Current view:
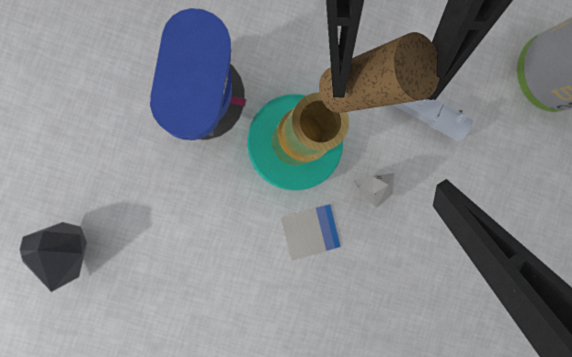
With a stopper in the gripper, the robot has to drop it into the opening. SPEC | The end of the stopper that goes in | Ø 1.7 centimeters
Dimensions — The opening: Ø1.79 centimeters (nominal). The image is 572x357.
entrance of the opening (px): [320, 121]
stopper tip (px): [337, 89]
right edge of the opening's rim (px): [341, 122]
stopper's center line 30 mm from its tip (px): [402, 70]
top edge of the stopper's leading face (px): [338, 66]
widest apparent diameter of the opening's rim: 42 px
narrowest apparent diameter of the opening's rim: 41 px
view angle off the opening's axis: 16°
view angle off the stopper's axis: 39°
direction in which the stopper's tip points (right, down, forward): [-0.52, -0.04, 0.86]
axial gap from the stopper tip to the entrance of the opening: 28.7 mm
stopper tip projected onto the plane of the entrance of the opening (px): [320, 106]
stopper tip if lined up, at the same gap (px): [338, 107]
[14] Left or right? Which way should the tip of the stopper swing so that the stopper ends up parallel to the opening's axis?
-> right
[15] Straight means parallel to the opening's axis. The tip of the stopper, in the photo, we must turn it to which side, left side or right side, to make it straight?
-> right
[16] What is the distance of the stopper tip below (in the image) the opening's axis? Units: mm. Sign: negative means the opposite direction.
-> -6.1
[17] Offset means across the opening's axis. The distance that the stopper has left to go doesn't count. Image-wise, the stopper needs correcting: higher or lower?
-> Lower
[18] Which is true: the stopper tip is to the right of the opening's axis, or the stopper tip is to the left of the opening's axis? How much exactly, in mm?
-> left, 0.2 mm
